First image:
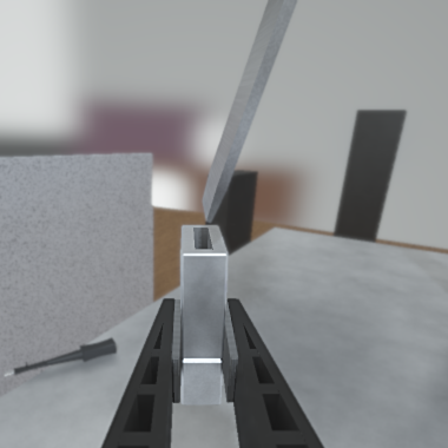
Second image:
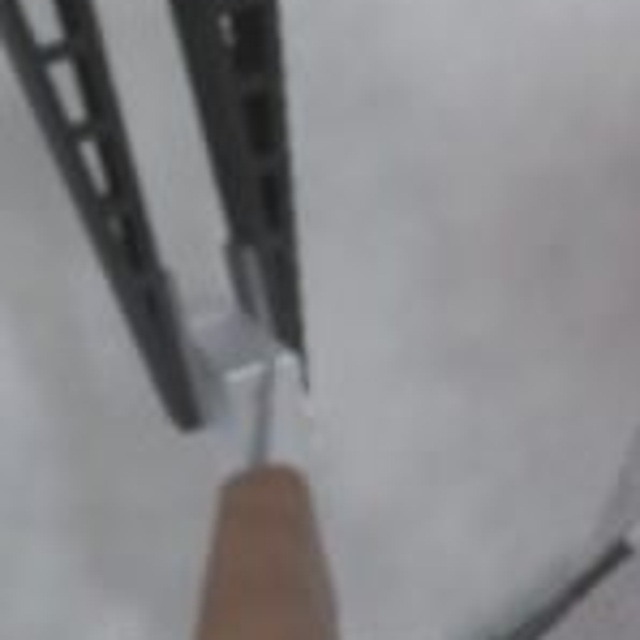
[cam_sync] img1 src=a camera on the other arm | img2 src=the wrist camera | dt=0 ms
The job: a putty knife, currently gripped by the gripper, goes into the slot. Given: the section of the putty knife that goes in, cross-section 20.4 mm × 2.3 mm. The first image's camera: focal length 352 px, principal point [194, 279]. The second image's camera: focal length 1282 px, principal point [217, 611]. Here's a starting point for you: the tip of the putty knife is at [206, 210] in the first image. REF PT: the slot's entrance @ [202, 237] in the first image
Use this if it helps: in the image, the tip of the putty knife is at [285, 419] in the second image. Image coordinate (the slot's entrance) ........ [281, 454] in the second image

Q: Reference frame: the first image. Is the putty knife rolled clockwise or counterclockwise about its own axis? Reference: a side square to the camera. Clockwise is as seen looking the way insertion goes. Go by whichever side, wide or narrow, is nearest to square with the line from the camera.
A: Counterclockwise

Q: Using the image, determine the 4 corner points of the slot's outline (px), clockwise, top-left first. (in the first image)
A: [193, 227], [208, 227], [213, 249], [194, 249]

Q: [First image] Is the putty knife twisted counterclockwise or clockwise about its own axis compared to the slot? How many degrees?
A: 2 degrees counterclockwise

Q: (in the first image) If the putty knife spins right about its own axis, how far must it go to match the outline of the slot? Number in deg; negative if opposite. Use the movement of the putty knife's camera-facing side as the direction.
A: -2

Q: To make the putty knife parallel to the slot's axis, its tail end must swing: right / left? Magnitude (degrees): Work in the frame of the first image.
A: 18 degrees left

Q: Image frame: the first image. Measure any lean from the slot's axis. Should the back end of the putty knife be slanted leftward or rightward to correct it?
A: It should be slanted leftward.

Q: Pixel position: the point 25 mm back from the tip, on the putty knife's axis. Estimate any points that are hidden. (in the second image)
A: [283, 476]

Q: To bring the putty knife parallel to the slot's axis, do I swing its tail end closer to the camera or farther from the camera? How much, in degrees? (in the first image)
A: 4 degrees farther

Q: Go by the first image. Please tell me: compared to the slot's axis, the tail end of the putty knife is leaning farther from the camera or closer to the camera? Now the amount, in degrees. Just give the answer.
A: 4 degrees closer

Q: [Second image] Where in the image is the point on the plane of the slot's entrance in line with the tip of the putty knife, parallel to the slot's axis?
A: [267, 400]

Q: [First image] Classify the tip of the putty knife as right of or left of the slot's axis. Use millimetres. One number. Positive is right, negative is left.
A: 0.9

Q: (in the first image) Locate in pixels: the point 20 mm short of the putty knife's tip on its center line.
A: [235, 128]

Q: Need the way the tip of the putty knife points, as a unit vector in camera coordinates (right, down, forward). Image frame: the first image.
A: [-0.32, 0.85, 0.43]

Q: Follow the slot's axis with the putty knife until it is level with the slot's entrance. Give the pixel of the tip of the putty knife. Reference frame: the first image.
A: [205, 247]

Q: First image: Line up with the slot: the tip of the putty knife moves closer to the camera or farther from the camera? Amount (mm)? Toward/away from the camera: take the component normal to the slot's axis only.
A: 9.3 mm farther

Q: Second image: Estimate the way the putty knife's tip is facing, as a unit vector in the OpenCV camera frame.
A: [0.06, -0.44, 0.90]

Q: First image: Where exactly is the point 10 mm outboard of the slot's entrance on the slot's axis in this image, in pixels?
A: [202, 202]

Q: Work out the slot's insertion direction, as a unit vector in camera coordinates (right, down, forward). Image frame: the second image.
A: [-0.26, -0.43, 0.87]

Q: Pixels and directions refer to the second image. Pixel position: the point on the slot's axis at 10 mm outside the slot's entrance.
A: [301, 475]

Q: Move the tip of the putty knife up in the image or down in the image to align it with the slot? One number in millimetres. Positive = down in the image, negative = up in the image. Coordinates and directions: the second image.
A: 9.0
